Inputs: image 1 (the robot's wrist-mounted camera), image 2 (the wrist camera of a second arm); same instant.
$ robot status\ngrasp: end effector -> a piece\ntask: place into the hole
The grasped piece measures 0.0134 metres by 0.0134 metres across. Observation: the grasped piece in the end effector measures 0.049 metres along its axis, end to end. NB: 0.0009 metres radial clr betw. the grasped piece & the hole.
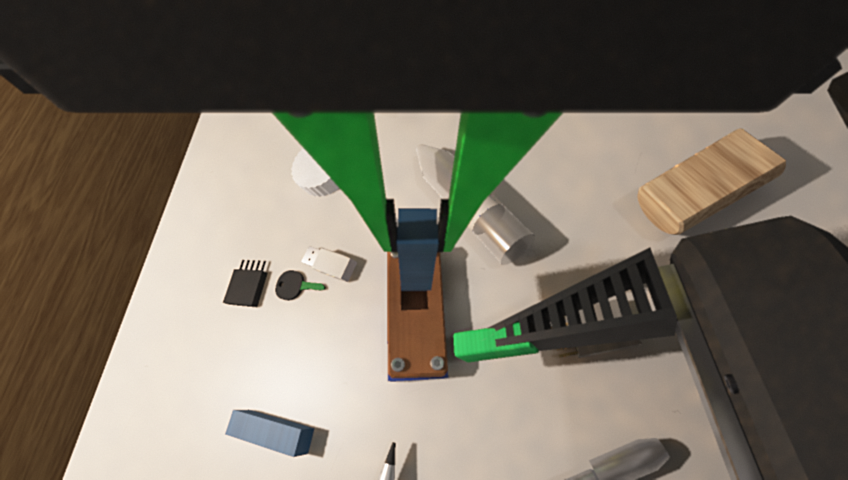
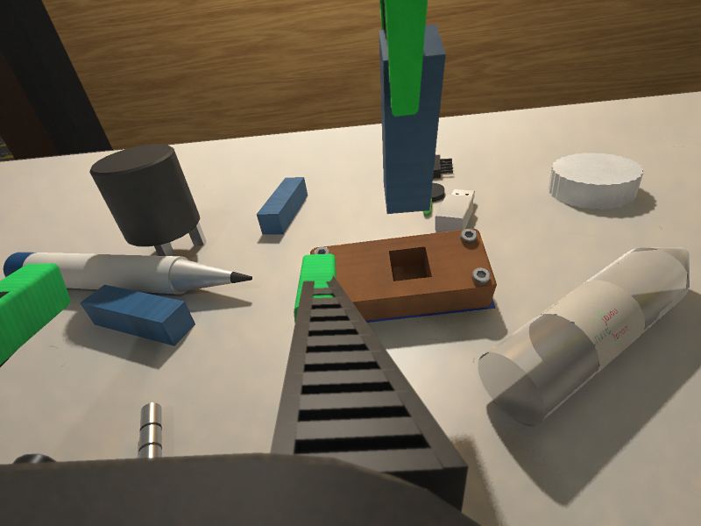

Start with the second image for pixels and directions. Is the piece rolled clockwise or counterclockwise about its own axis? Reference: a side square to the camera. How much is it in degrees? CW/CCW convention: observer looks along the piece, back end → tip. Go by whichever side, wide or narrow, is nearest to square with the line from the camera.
counterclockwise, 7.5°
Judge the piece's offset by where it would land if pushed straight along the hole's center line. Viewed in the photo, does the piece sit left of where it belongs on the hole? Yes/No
Yes
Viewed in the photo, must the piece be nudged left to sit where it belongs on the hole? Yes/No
No
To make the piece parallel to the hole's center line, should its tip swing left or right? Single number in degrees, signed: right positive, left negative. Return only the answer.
1.4
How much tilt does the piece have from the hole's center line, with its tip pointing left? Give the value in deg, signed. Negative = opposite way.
1.4
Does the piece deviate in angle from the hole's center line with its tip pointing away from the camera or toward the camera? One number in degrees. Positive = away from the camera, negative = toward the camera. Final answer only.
0.6
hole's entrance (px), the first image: [414, 296]
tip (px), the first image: [416, 276]
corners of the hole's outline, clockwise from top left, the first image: [400, 283], [427, 282], [428, 309], [400, 310]
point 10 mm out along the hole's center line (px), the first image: [414, 291]
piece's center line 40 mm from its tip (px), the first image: [417, 237]
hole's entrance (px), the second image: [409, 263]
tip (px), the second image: [405, 196]
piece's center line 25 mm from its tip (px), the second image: [407, 132]
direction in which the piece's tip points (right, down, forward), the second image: [0.09, 0.57, 0.82]
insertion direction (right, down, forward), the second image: [0.11, 0.58, 0.81]
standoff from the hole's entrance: 39.0 mm
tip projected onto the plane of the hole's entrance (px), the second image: [406, 266]
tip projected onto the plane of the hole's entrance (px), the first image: [416, 299]
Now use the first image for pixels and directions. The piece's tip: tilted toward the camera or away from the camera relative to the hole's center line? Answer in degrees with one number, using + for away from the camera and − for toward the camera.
-1.3
